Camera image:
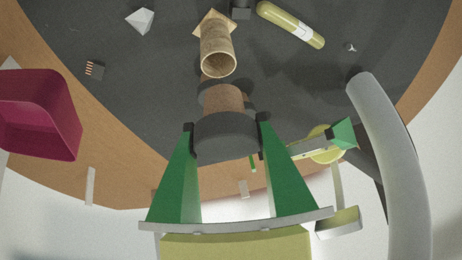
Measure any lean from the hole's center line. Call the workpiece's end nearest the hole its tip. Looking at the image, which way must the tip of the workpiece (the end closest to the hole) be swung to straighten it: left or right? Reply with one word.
left
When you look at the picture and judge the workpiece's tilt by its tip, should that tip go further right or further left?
The tip should go further left.
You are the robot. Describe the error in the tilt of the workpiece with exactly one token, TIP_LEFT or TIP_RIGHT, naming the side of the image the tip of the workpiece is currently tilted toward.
TIP_RIGHT
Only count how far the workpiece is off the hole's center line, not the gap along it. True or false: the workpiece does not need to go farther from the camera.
False
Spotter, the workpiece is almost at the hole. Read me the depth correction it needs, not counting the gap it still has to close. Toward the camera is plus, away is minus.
-4.2 mm
